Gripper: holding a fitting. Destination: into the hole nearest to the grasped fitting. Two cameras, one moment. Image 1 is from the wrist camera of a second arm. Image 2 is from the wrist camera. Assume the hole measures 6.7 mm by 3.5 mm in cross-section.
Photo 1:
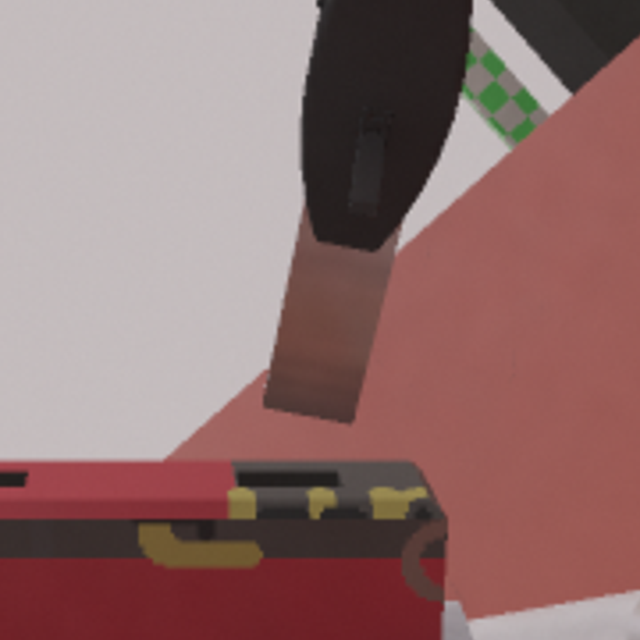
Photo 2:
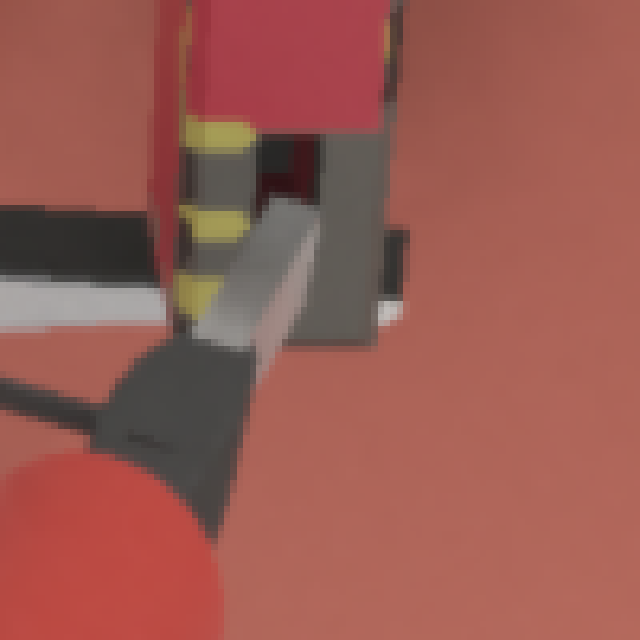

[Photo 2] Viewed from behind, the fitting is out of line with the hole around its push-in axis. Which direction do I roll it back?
Counterclockwise

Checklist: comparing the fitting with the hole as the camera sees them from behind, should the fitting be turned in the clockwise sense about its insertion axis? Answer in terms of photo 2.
No

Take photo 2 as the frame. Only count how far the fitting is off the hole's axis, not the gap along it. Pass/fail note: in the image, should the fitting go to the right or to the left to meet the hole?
To the right

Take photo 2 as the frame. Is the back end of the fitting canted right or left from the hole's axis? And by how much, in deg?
22° left

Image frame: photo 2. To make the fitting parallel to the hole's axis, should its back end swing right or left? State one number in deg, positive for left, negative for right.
-22

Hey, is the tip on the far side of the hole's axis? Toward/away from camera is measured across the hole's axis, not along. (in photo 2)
Yes
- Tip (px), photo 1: [308, 405]
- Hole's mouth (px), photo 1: [289, 479]
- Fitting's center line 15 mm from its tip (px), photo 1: [355, 199]
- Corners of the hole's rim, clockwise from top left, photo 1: [235, 471], [338, 471], [343, 487], [238, 487]
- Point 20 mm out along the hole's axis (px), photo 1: [296, 169]
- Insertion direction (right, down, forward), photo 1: [0.00, 0.96, 0.29]
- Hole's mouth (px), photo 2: [287, 194]
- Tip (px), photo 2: [289, 248]
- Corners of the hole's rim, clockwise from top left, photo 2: [258, 135], [324, 135], [315, 252], [250, 252]
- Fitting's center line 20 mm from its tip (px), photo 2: [179, 440]
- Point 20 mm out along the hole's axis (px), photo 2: [330, 341]
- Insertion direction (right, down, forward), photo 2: [0.02, -0.49, 0.87]
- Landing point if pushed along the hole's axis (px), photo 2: [279, 214]
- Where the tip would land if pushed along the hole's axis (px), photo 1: [306, 480]

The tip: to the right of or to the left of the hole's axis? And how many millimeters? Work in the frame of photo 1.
1.1 mm right

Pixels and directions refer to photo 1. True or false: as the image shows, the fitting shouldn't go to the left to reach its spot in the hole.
False
